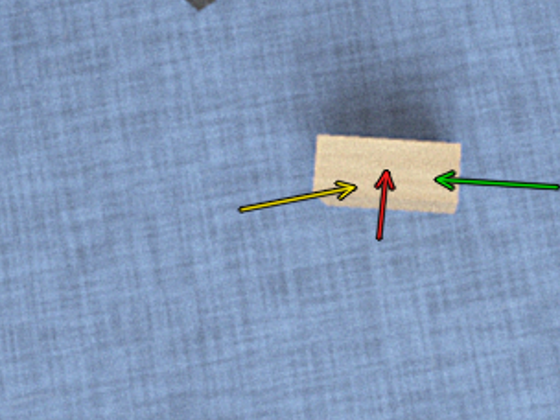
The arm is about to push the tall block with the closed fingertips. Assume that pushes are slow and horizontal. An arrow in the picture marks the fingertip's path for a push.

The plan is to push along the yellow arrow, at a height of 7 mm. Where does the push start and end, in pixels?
From [241, 209] to [353, 187]

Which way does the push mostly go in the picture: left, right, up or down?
right

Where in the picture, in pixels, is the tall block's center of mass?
[390, 176]

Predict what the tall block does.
It slides along with almost no turn.
